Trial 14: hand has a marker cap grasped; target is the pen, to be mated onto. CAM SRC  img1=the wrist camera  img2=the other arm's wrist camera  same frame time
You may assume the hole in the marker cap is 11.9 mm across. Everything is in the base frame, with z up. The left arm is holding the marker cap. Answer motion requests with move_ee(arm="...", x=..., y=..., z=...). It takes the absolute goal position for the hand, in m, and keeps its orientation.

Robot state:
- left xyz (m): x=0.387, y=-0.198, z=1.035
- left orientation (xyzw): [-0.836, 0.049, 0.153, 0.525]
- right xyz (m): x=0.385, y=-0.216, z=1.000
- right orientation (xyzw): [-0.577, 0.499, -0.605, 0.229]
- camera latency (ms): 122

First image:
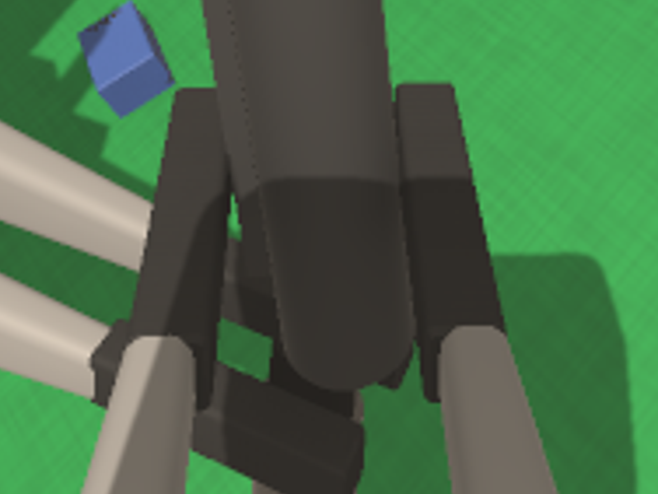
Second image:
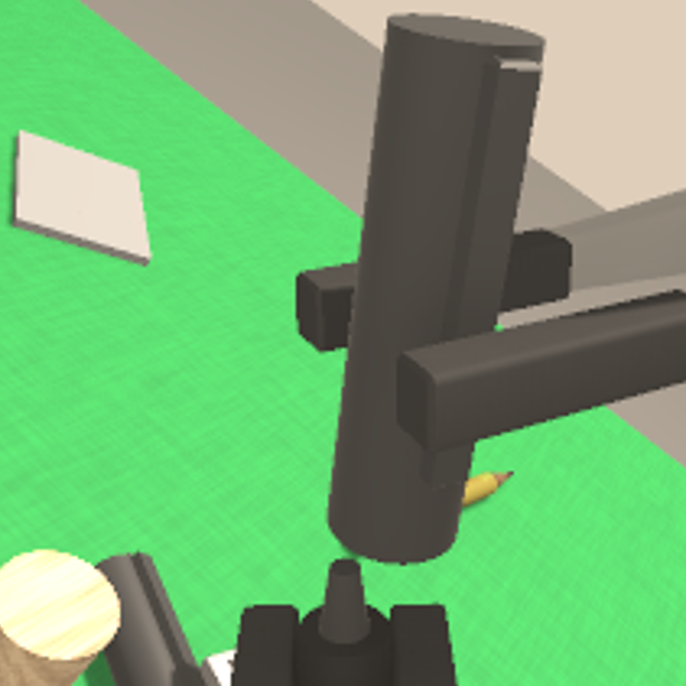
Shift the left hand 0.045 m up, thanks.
move_ee(arm="left", x=0.387, y=-0.198, z=1.080)
